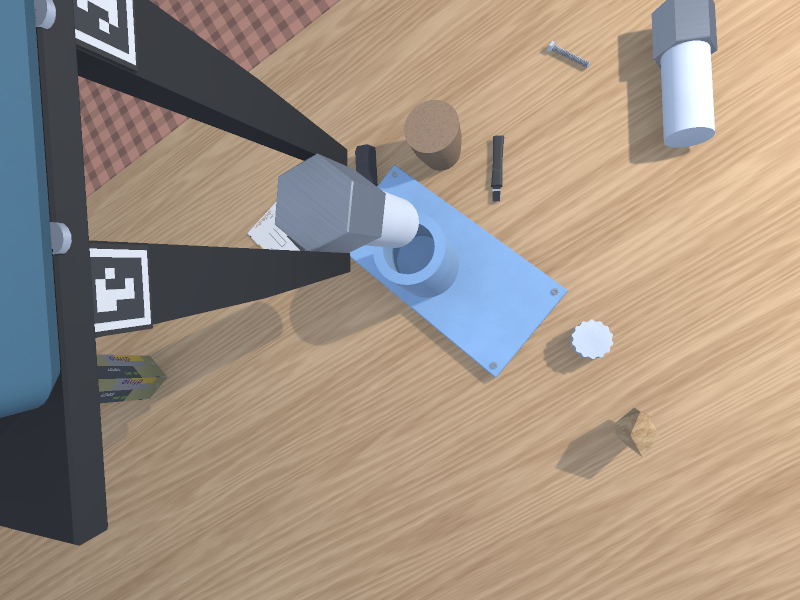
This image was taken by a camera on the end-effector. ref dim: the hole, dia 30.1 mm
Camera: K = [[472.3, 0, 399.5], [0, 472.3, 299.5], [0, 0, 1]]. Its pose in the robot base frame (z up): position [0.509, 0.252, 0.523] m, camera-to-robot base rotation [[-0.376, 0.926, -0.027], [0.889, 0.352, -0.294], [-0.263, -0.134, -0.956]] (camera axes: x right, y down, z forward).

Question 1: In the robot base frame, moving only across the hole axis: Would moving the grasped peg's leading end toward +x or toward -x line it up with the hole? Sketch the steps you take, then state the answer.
Move to the right ≈ 0.6 mm, along [-0.39, 0.92, 0.00]
Move toward the bottom of the picture ≈ 7.0 mm, along [0.92, 0.39, 0.00]
x: 0.6 × -0.39 + 7.0 × 0.92 = 6.2 mm
Final answer: +x

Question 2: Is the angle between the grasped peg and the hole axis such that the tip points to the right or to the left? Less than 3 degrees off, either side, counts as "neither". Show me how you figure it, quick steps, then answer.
Tip at (395, 222)
50 mm back along its center line: (353, 213)
If it were straight, that would be at (361, 187)
The difference has a component of 9.6 px to the left
At about 2.29 px/mm, that's 9.6 / 2.29 = 4.2 mm
Its rear end leans asin(4.2 / 50) = 5° that way, so its tip points to the right
Final answer: Right

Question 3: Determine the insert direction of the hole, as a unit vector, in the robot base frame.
[0.00, 0.00, -1.00]

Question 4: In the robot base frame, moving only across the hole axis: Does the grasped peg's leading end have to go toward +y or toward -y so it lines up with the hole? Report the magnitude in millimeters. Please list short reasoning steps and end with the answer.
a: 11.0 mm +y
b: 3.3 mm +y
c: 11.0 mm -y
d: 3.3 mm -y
Move to the right ≈ 0.6 mm, along [-0.39, 0.92, 0.00]
Move toward the bottom of the picture ≈ 7.0 mm, along [0.92, 0.39, 0.00]
y: 0.6 × 0.92 + 7.0 × 0.39 = 3.3 mm
Final answer: b

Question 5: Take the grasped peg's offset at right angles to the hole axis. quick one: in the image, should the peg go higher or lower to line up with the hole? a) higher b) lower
b

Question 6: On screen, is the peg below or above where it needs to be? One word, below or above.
above

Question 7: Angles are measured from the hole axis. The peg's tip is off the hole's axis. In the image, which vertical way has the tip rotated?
Up

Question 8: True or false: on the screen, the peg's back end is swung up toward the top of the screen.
False

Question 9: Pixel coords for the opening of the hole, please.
(408, 248)

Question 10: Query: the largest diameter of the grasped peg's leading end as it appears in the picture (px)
50

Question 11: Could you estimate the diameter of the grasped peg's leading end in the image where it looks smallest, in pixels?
46

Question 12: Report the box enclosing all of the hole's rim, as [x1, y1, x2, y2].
[383, 222, 434, 274]

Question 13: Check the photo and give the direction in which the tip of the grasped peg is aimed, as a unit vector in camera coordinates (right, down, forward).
[0.34, -0.07, 0.94]

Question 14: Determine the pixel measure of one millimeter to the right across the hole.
1.7

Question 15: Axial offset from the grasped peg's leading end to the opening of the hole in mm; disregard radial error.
25.6 mm

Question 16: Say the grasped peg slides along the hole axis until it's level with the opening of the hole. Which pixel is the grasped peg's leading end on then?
(407, 236)
